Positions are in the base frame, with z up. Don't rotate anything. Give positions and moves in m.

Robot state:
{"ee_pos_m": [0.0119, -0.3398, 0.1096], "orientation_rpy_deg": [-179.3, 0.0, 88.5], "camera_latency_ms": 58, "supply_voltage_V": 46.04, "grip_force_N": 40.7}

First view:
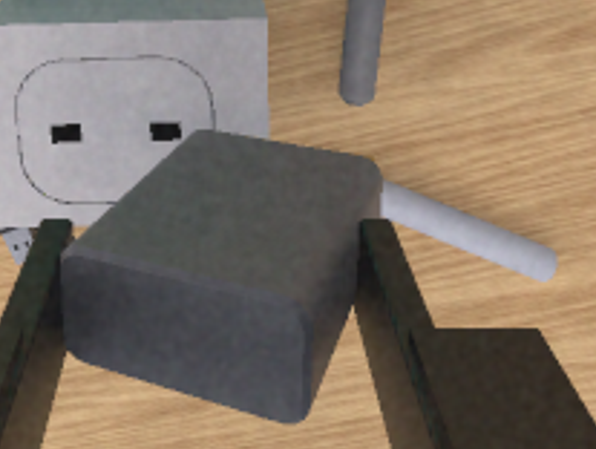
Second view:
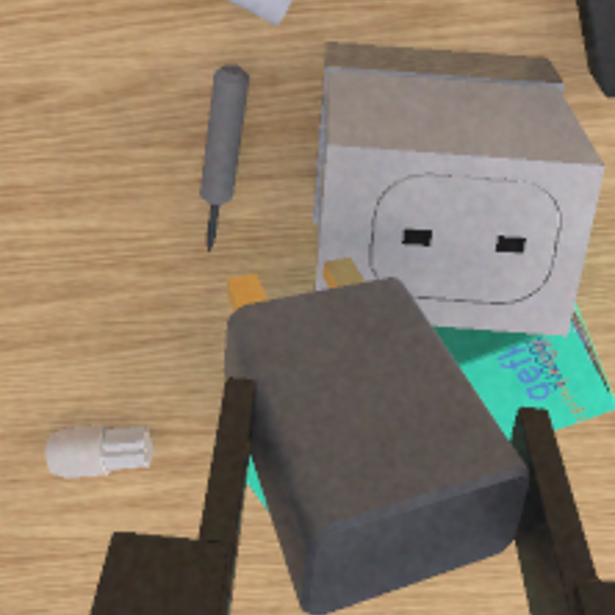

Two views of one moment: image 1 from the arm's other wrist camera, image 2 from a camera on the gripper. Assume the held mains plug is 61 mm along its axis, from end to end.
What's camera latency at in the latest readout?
58 ms
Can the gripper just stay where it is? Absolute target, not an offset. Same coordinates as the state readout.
[0.0119, -0.3398, 0.1096]
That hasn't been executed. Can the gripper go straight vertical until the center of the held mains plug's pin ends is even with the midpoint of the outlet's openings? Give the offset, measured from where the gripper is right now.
[0.0000, 0.0000, -0.0149]
